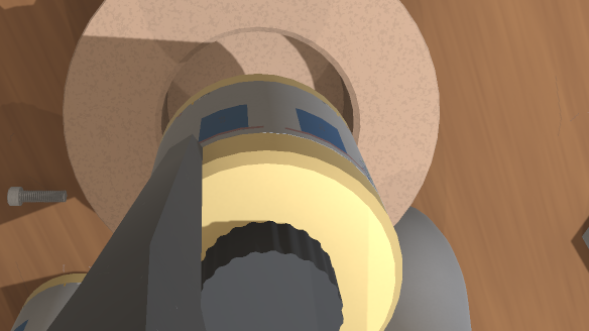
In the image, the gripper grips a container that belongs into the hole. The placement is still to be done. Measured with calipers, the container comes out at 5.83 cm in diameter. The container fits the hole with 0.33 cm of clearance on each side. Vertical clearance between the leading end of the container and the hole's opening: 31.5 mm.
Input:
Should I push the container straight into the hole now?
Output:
Yes. It's lined up and straight, so slide it straight in.
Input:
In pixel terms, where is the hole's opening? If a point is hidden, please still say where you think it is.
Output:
[257, 127]
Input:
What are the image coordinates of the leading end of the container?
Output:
[256, 167]
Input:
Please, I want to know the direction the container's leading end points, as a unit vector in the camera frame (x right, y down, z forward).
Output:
[0.00, -0.29, 0.96]
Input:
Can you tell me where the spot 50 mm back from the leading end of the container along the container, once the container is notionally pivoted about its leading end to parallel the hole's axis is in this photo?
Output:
[263, 256]
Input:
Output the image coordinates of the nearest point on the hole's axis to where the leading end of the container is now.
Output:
[260, 165]
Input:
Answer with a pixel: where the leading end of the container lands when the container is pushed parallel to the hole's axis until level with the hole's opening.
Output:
[254, 130]
